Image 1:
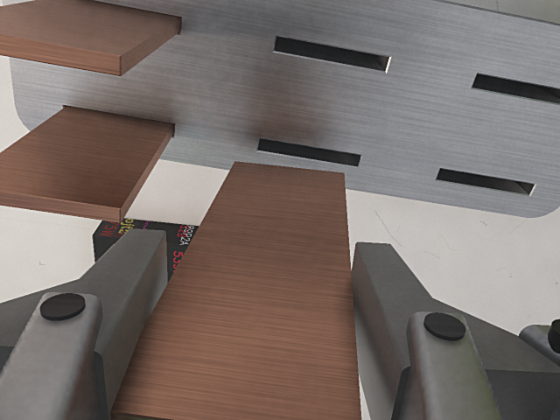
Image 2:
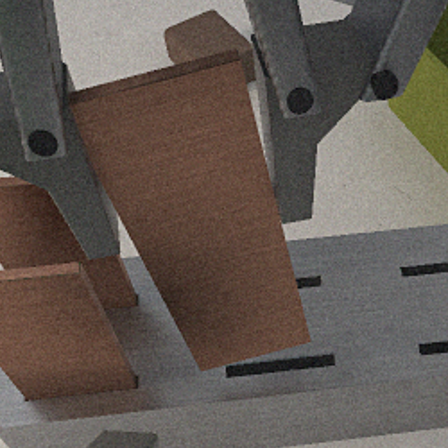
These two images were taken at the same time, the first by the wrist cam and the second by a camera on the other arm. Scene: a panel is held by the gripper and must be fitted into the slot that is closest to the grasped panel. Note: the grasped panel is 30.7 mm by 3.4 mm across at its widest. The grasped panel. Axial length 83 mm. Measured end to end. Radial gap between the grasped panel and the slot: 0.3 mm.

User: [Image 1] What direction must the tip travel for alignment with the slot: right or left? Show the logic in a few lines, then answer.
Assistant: Tip at [288, 172], slot at [309, 153]
Gap along the axis ≈ 11.3 mm
Pushed straight in, it lands at [288, 156]
Its miss has a component of 21.9 px left
Scale that way ≈ 3.31 px/mm
Offset = 21.9 / 3.31 = 6.6 mm
So: right
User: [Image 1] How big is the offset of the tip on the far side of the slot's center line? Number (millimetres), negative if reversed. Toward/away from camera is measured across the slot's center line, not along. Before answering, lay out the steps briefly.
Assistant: Image 1: tip at [288, 172], slot at [309, 153]
Image 2: tip at [255, 352], slot at [280, 365]
Let g be the gap along the axis, d the offset away from image 1's camera, and s the offset to the right in image 1
s ≈ -6.6 mm
In image 1 it looks 4.2 mm out along the axis: 0.39 g + 0.92 d + 0.06 s = 4.2
In image 2 it looks 4.3 mm out along the axis: 0.53 g - 0.81 d + 0.23 s = 4.3
Solving: g = 11.3 mm, d = 0.2 mm
So: 0.2
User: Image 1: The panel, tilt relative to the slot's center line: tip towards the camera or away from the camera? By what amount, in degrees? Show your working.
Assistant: If it were straight, the panel would be seen about 25° from end-on
It's seen about 22° from end-on
Its back end leans 25 - 22 = 3° towards the camera, so its tip points away from the camera
So: away, 3°
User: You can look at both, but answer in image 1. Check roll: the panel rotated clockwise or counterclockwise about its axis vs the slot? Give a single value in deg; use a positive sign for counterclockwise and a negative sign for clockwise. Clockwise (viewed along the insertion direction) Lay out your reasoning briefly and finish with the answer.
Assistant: Across its tip, its midline runs from [234, 166] to [343, 178]
Matched to the slot, that would run from [235, 161] to [342, 183]
So it's rolled about 6° counterclockwise
So: 6
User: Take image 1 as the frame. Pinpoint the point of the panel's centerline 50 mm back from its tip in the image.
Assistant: [265, 275]
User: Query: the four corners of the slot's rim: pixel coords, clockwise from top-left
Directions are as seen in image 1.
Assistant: [259, 138], [361, 155], [358, 167], [257, 150]
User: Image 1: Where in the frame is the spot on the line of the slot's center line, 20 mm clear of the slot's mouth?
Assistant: [314, 182]
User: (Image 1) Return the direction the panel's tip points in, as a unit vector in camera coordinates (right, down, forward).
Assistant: [0.10, -0.45, 0.89]
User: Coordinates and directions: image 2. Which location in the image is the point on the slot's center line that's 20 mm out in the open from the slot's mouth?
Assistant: [275, 324]
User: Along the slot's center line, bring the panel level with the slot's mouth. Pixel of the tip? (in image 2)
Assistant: [259, 373]
